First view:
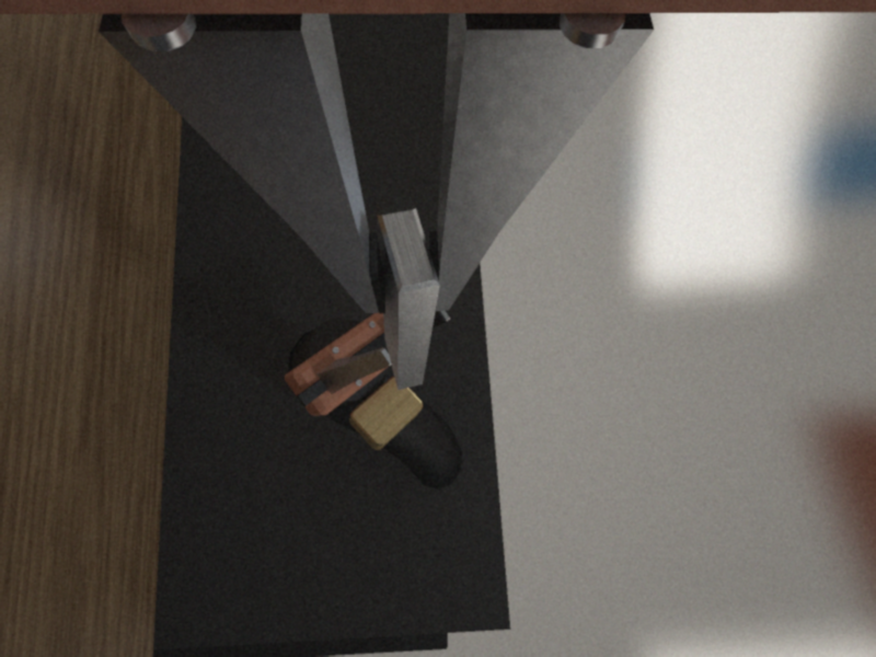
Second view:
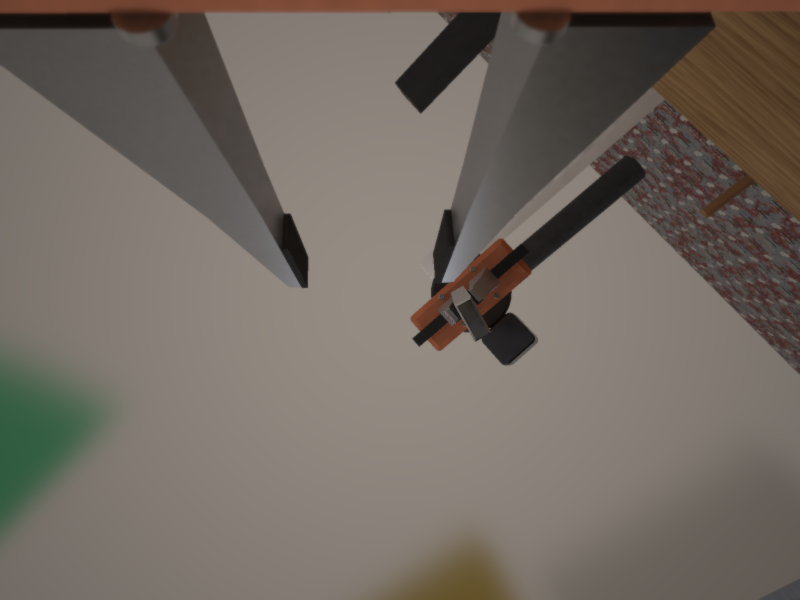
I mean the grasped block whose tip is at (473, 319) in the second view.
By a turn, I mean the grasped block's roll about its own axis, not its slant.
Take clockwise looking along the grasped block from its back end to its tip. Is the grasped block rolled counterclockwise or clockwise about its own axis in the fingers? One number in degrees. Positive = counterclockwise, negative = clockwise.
12.6
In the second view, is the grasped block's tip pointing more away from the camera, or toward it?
toward
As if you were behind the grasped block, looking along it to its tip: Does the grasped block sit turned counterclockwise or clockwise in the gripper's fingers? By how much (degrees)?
12.6° counterclockwise
